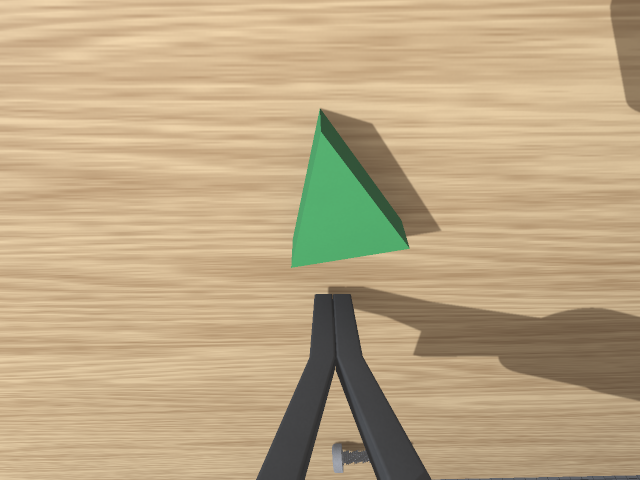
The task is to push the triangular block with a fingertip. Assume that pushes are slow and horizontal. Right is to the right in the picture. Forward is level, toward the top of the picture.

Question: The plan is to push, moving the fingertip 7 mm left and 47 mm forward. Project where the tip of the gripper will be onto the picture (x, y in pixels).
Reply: [316, 215]

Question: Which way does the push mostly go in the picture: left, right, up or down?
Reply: up

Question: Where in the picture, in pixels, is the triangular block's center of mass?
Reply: [340, 209]

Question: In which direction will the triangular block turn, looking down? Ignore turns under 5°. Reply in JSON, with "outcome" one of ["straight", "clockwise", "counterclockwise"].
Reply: {"outcome": "clockwise"}
